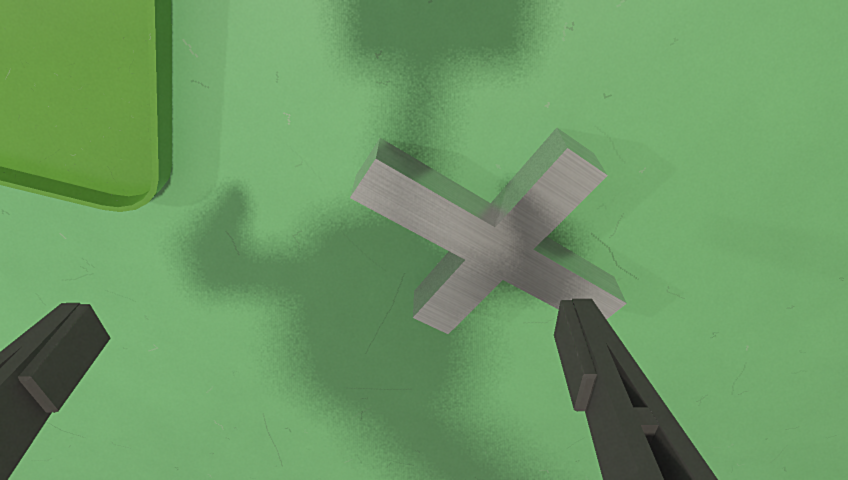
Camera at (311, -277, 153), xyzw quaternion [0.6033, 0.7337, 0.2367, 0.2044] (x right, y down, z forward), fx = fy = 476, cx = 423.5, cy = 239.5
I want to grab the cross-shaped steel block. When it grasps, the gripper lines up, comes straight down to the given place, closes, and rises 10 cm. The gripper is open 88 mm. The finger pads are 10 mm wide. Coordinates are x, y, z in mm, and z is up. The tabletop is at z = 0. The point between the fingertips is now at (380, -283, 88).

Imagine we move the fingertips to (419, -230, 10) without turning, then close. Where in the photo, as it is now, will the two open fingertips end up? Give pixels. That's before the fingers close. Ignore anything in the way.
(380, 262) and (609, 260)

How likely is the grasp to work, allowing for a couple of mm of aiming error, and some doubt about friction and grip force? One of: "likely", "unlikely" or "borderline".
likely

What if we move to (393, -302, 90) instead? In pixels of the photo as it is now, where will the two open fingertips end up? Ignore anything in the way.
(13, 358) and (444, 356)

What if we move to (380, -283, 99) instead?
(68, 364) and (569, 362)

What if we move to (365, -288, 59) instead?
(139, 179) and (532, 173)

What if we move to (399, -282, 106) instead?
(77, 458) and (545, 458)
